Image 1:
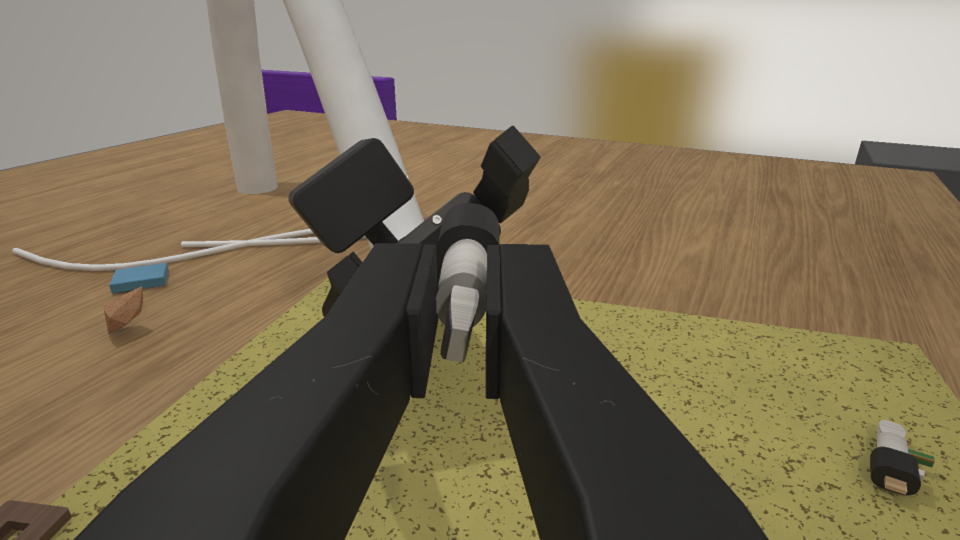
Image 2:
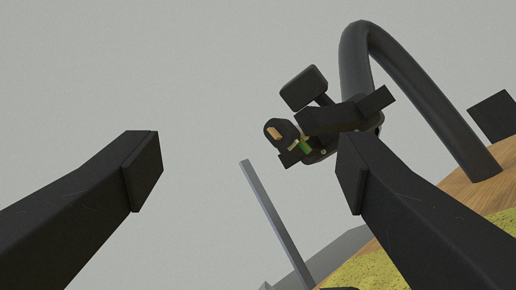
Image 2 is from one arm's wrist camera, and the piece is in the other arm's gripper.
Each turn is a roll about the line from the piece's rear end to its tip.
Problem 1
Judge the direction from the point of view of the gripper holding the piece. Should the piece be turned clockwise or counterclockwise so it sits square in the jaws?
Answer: Counterclockwise
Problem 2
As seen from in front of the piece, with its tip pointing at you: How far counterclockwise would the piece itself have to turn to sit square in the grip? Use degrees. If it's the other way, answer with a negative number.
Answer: -11
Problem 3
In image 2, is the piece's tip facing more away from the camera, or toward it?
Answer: Toward
